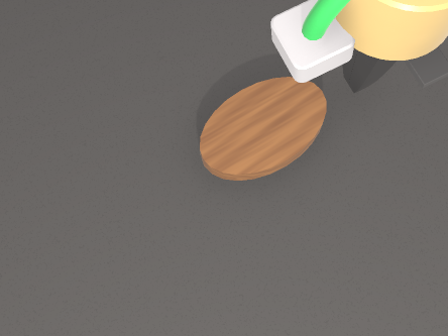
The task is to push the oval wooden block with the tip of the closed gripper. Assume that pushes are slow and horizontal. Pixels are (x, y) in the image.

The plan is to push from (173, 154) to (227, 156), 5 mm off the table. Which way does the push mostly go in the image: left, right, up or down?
right

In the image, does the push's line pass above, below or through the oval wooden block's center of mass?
Below it

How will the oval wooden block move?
It slides, and turns counterclockwise by about 15° (seen from above).
